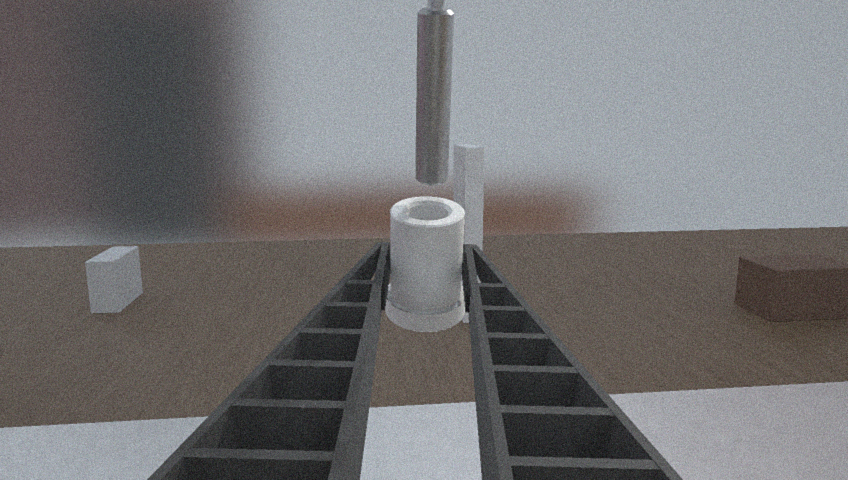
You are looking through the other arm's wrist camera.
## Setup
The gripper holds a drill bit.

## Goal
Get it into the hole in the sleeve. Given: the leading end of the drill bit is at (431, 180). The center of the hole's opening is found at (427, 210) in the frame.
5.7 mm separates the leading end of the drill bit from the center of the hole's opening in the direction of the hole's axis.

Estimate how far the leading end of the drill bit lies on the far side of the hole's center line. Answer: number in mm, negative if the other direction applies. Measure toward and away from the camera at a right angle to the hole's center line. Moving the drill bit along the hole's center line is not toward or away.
7
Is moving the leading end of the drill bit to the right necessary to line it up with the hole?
no
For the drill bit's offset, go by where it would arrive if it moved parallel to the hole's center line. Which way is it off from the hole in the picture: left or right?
Right
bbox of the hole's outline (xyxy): [406, 201, 448, 218]
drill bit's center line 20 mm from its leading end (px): (433, 106)
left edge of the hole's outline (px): (406, 209)
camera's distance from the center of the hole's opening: 16.2 cm
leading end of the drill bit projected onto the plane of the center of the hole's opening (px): (431, 200)
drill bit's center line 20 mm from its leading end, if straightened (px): (433, 106)
